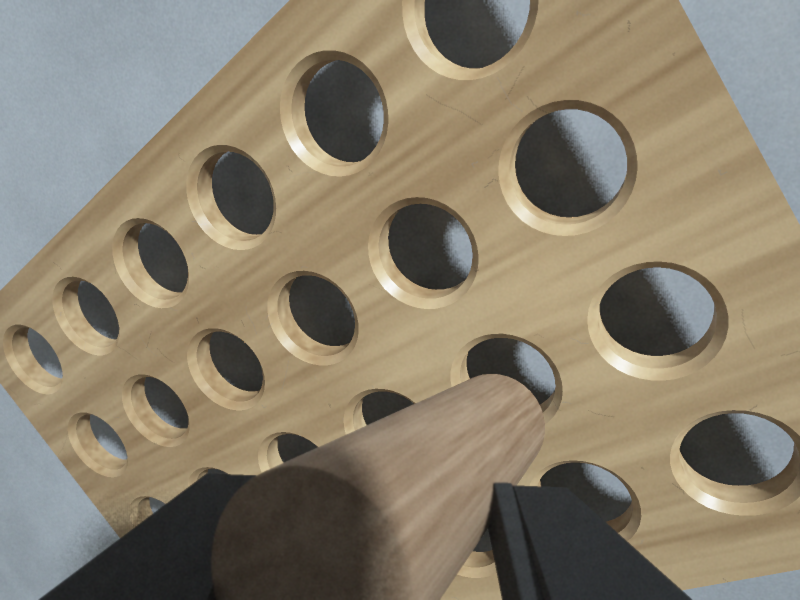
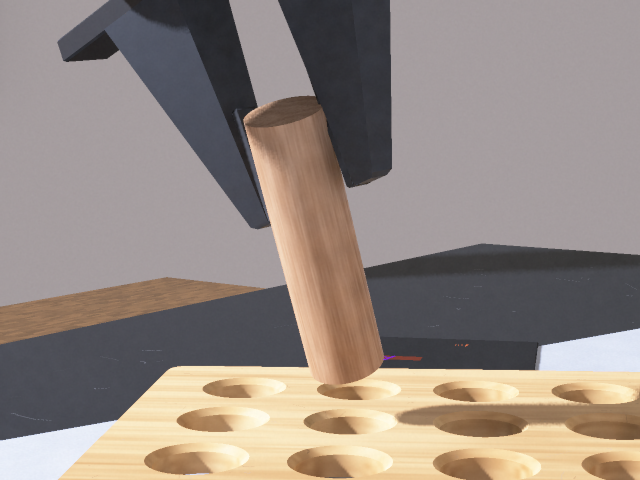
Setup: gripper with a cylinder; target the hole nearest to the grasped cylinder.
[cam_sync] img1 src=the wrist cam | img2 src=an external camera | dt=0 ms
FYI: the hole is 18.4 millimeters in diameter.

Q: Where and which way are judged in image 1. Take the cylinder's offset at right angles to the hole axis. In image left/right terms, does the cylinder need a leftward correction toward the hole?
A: Yes
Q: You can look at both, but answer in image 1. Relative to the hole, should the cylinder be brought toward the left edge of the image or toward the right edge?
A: It should be brought toward the left edge.
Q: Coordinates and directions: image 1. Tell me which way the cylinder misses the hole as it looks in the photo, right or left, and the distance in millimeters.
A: Right, 1 millimeter
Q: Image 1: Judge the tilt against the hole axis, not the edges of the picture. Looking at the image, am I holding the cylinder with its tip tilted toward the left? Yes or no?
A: No
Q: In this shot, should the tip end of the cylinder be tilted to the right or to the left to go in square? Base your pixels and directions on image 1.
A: It should be tilted to the left.
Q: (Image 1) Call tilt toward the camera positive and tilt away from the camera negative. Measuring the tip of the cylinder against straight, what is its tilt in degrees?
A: -20°
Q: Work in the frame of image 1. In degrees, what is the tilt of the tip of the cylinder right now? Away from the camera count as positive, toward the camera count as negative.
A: +20°
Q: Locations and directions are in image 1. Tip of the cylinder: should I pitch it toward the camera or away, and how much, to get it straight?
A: Toward, 20°
